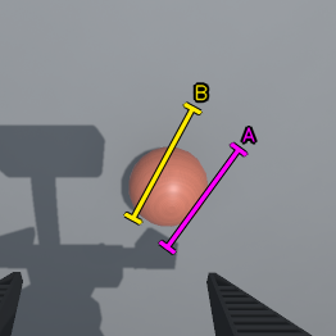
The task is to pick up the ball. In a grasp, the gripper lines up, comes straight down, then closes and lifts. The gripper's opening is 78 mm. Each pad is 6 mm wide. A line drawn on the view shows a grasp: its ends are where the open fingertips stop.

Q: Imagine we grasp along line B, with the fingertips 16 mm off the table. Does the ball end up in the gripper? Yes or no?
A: Yes
